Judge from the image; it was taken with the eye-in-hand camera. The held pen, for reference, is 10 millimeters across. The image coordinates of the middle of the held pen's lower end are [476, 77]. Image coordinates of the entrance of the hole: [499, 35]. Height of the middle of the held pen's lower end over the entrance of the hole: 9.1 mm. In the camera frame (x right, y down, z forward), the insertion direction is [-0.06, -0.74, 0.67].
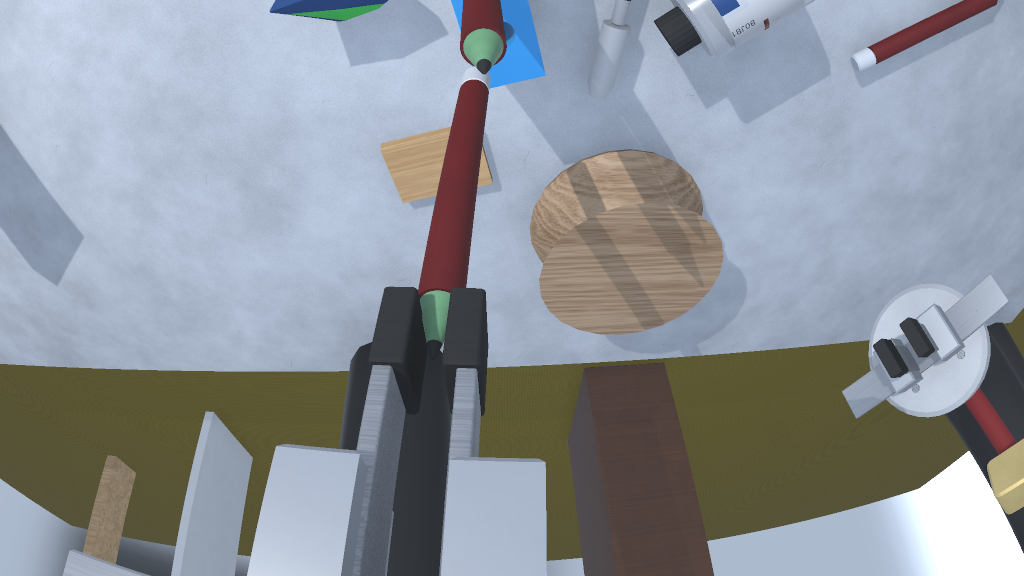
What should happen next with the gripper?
Tilt the held pen's tail end 5° to the right, pivoting on its leading end. Move the held pen 9 mm to the right and 13 mm nearer to the camera. Then push it straight in.
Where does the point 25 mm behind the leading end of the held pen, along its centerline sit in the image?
[470, 110]
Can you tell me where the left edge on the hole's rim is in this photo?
[484, 35]
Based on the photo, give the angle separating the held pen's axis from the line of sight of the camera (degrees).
26°
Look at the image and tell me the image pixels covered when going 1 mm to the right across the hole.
2.8
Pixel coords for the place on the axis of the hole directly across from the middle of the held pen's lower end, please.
[500, 44]
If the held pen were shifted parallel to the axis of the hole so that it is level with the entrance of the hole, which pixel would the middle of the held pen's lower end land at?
[476, 67]
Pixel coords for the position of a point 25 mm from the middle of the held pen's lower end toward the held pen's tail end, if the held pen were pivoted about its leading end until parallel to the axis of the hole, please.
[477, 110]
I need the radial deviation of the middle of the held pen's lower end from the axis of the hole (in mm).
16 mm
